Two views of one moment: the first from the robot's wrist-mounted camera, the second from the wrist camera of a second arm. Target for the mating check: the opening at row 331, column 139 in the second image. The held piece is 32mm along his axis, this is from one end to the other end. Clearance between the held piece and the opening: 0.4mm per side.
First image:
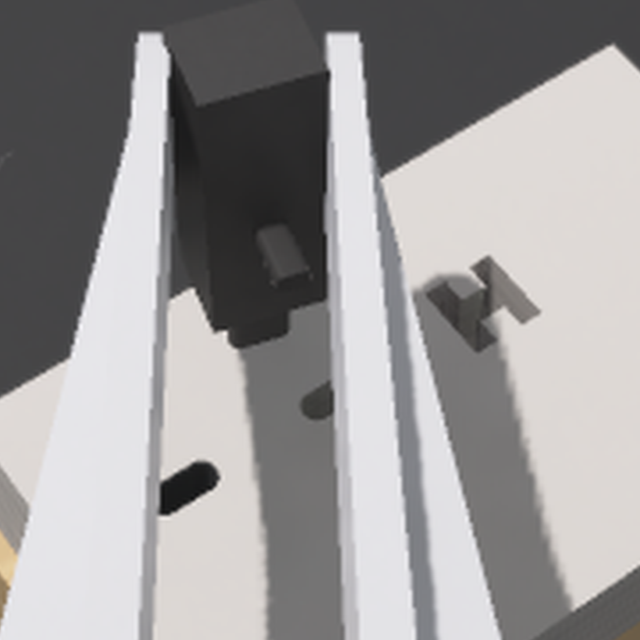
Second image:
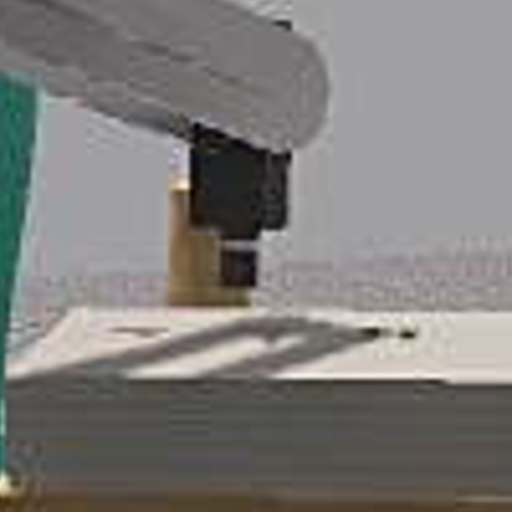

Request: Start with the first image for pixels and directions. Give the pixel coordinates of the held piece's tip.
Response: (259, 335)
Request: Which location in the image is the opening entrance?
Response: (183, 487)
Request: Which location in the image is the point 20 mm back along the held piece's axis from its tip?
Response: (250, 163)
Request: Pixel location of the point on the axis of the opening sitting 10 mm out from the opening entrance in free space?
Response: (184, 421)
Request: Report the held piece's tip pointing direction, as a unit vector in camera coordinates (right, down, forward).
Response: [0.03, 0.72, 0.69]
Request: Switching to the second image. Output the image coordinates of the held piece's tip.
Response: (238, 288)
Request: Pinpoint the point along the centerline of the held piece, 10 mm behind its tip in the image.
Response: (240, 204)
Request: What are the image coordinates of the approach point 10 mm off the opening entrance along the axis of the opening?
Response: (138, 247)
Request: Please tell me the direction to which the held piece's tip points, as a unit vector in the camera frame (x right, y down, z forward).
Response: [-0.02, 1.00, -0.03]
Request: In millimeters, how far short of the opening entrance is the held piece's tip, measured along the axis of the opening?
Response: 4.2 mm
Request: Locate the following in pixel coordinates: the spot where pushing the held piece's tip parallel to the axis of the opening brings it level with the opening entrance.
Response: (238, 323)
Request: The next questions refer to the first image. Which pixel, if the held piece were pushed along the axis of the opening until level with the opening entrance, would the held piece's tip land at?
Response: (257, 363)
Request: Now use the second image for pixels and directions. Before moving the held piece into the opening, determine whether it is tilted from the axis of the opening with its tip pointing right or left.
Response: left
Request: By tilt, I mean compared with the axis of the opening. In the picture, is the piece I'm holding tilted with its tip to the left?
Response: Yes
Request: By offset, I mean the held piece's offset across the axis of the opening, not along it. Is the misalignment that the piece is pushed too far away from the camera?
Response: Yes
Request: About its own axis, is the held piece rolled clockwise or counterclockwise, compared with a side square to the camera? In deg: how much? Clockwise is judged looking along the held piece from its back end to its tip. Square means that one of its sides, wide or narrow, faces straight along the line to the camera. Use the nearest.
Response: Unclear from this view: somewhere between 65° clockwise and 9° clockwise. A closer look or another angle would help.
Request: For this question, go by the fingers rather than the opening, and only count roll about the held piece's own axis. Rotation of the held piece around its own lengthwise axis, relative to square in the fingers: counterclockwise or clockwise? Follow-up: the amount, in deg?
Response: 19° counterclockwise
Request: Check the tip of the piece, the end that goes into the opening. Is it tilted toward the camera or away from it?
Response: Toward the camera
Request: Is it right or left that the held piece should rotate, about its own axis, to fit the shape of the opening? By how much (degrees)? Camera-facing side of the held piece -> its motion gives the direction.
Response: 16° right
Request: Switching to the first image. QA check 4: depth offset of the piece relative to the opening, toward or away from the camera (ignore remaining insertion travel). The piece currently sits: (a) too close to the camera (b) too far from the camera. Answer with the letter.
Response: b
